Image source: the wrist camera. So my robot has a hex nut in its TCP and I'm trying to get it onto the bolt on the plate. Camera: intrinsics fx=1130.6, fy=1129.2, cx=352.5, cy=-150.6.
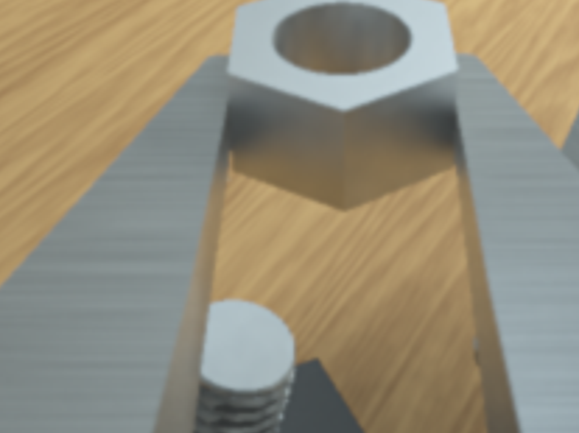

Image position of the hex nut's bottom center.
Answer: (342, 133)
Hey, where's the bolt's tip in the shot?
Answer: (239, 343)
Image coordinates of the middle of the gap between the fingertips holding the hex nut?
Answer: (342, 68)
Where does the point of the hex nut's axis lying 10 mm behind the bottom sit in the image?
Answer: (342, 62)
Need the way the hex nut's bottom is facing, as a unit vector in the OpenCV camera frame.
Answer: [0.00, 0.93, 0.37]
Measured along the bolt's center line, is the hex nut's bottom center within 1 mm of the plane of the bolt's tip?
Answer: no
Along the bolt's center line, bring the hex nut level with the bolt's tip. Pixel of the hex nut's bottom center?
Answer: (287, 332)
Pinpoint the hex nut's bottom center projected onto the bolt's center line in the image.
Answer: (291, 139)
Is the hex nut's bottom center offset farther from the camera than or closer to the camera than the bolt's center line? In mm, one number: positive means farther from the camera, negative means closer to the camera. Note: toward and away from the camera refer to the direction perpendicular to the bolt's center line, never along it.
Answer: +3.9
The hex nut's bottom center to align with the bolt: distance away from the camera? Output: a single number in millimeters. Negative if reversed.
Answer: -3.9
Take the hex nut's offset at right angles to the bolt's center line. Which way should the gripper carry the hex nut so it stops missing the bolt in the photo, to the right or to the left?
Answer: It should carry it to the left.
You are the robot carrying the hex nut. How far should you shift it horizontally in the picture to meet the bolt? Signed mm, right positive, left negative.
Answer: -5.8 mm
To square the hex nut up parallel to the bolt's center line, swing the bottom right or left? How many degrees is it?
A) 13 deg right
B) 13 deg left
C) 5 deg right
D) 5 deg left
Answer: B
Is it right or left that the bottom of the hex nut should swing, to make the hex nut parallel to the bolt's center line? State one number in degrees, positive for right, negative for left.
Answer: -13
